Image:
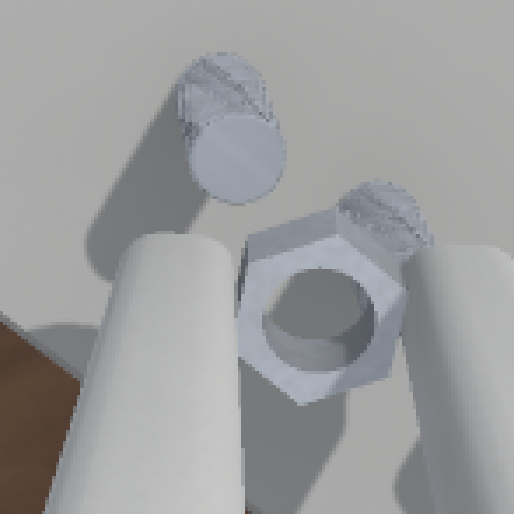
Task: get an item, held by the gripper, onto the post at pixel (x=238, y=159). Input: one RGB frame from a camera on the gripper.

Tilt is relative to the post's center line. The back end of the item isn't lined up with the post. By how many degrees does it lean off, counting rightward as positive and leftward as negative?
-4°
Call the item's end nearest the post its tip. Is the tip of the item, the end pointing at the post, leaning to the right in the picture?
Yes
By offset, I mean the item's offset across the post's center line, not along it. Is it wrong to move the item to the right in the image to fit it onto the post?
Yes
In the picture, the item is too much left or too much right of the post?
Too much right
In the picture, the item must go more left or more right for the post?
More left
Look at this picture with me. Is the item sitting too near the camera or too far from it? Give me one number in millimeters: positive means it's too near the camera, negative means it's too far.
-9.2 mm
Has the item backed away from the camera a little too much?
Yes
